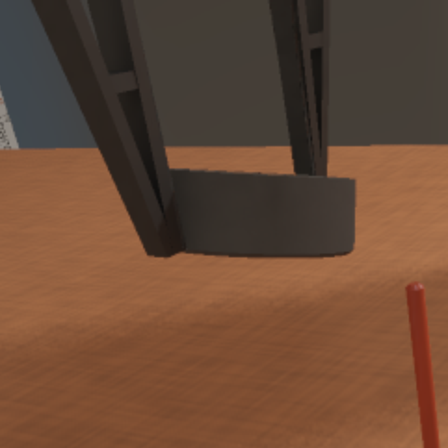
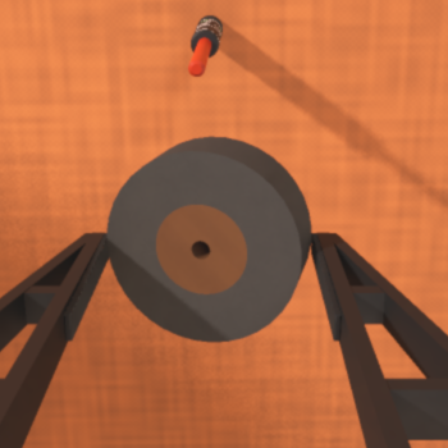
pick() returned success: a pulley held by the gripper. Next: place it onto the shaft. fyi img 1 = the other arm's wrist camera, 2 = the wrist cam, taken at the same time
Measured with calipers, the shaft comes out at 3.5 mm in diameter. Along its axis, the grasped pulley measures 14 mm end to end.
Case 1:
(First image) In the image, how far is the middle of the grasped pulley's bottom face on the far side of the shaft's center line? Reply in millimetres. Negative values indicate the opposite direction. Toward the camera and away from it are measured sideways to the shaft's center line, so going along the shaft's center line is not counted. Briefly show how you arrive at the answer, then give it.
Leading end at (253, 248), shaft at (414, 283)
Gap along the axis ≈ 6.7 mm
Pushed straight on, it lands at (260, 281)
Its miss has a component of 23.2 px further from the camera
Scale that way ≈ 1.61 px/mm
Offset = 23.2 / 1.61 = 14.4 mm
Answer: +14.4
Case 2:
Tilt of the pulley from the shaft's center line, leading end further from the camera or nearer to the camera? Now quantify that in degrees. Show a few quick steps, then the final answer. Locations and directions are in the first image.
If it were straight, the pulley would be seen about 75° from end-on
It's seen about 85° from end-on
Its back end leans 85 - 75 = 10° further from the camera, so its leading end points nearer to the camera
Answer: nearer, 10°
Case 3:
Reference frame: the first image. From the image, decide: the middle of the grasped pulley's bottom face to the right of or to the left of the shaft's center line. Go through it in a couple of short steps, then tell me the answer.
Leading end at (253, 248), shaft at (414, 283)
Gap along the axis ≈ 6.7 mm
Pushed straight on, it lands at (260, 281)
Its miss has a component of 152.0 px to the left
Scale that way ≈ 5.21 px/mm
Offset = 152.0 / 5.21 = 29.2 mm
Answer: left
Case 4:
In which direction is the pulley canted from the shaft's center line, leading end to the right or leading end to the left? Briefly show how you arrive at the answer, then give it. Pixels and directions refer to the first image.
Leading end at (253, 248)
10 mm back along its center line: (252, 194)
If it were straight, that would be at (243, 195)
The difference has a component of 9.1 px to the right
At about 5.32 px/mm, that's 9.1 / 5.32 = 1.7 mm
Its back end leans asin(1.7 / 10) = 10° that way, so its leading end points to the left
Answer: left
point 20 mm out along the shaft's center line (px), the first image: (402, 173)
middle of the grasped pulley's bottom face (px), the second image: (220, 226)
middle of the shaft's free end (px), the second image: (196, 69)
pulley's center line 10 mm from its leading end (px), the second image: (206, 243)
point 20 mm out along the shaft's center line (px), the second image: (190, 87)
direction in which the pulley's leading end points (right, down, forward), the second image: [0.25, -0.26, 0.93]
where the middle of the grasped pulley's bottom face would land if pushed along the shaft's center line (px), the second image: (220, 215)
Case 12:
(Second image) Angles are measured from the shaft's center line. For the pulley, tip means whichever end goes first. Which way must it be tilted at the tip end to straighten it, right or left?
left
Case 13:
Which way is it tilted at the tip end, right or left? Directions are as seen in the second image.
right
